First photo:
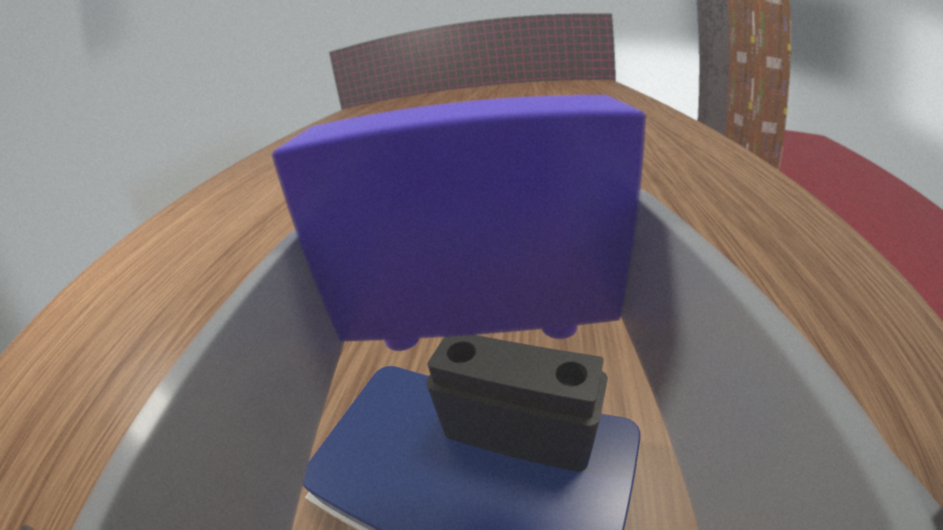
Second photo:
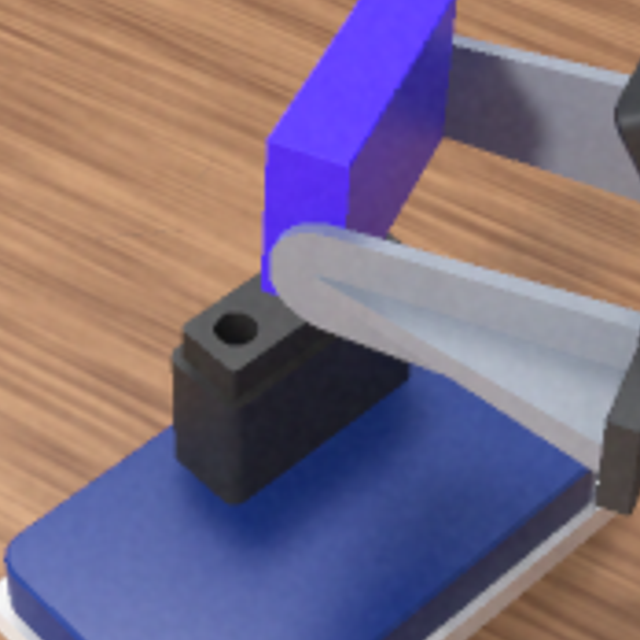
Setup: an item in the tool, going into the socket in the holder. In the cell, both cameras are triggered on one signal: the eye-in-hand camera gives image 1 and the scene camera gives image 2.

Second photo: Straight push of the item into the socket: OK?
No. Turn the item 22.9 degrees clockwise, as seen from its rear end. Shift the item 10 mm left and 11 mm away from the camera. Then guide it straight in.
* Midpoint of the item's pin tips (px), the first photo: (480, 335)
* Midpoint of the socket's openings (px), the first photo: (514, 363)
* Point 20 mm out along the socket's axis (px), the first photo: (509, 303)
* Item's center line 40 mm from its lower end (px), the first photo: (454, 118)
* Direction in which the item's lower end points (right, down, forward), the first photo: [0.10, 0.83, 0.55]
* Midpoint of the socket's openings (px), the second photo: (296, 286)
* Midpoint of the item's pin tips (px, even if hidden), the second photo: (352, 241)
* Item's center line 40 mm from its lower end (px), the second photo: (365, 67)
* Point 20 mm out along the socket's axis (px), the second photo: (297, 210)
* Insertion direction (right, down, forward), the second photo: [0.01, 0.74, 0.67]
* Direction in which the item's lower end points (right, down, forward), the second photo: [-0.01, 0.76, 0.65]
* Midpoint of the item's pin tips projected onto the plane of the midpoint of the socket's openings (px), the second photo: (348, 332)
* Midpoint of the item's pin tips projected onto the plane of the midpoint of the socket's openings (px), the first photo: (491, 406)
